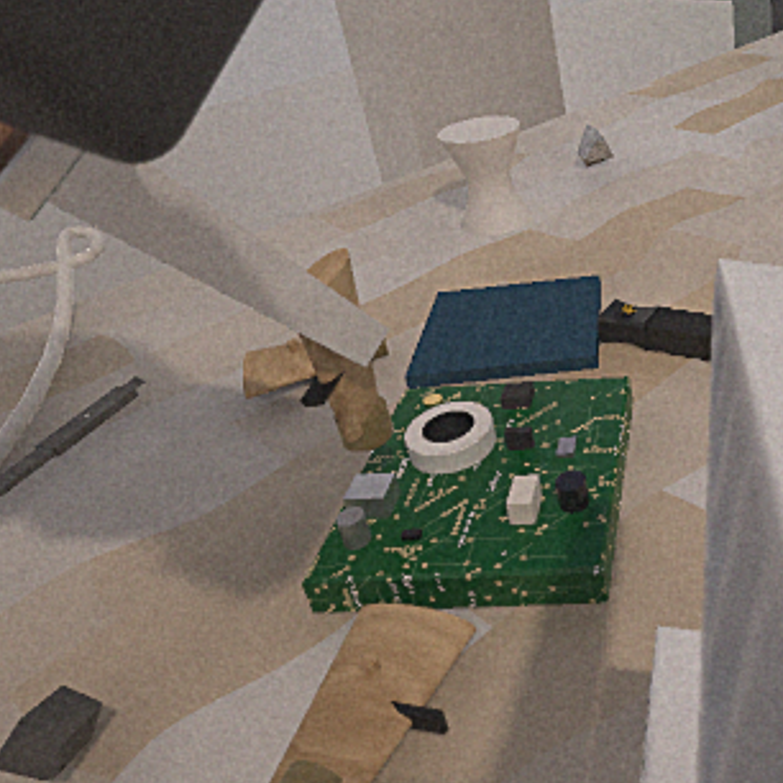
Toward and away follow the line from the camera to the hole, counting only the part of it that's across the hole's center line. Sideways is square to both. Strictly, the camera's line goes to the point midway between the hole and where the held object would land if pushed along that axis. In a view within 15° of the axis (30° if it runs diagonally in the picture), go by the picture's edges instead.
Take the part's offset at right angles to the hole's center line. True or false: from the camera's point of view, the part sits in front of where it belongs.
True
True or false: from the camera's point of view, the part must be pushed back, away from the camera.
True
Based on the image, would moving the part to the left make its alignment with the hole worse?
Yes
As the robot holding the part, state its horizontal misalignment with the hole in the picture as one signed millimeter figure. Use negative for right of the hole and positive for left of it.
+20.5 mm
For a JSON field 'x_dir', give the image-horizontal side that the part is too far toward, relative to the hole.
left
